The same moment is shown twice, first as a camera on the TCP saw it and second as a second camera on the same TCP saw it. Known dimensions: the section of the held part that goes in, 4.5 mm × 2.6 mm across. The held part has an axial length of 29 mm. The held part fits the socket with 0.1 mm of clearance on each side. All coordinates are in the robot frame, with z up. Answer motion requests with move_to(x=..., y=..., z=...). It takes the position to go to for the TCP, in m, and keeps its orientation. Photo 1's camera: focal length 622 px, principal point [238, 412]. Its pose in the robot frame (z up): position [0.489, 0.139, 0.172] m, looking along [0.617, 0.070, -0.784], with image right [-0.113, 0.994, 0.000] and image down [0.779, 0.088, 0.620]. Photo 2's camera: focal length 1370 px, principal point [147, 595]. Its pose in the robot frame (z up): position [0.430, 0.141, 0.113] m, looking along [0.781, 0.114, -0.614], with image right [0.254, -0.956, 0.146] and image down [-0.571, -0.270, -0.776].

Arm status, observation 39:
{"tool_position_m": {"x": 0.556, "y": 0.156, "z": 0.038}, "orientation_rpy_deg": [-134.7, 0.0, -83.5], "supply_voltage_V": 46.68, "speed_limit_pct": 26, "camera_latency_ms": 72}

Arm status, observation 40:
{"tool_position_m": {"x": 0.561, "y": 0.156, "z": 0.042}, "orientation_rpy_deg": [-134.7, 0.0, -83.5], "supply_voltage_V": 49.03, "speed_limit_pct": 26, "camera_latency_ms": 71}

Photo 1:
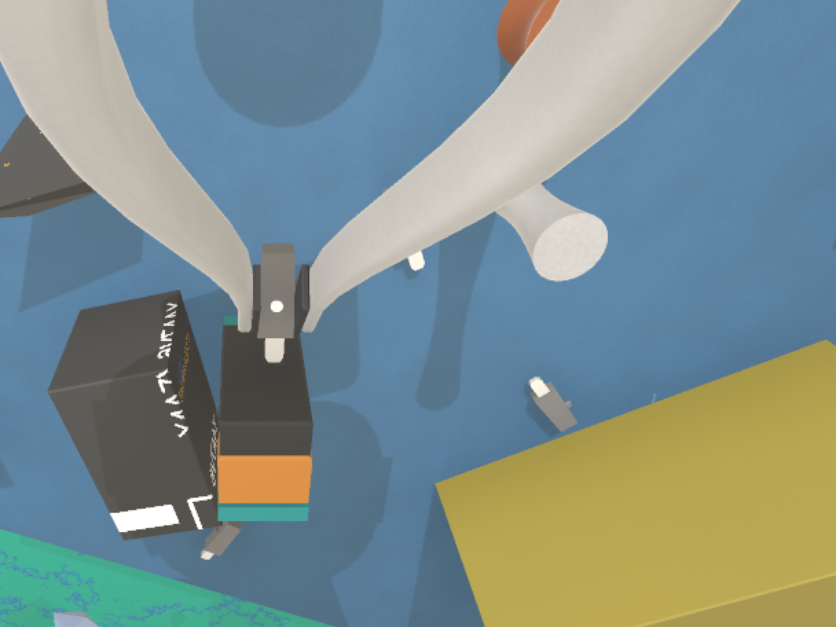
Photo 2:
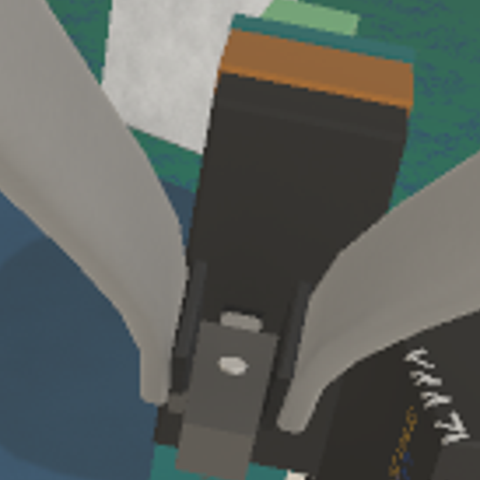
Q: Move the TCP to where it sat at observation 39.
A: move_to(x=0.556, y=0.156, z=0.038)
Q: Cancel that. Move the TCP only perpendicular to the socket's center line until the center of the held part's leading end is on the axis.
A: move_to(x=0.561, y=0.156, z=0.042)
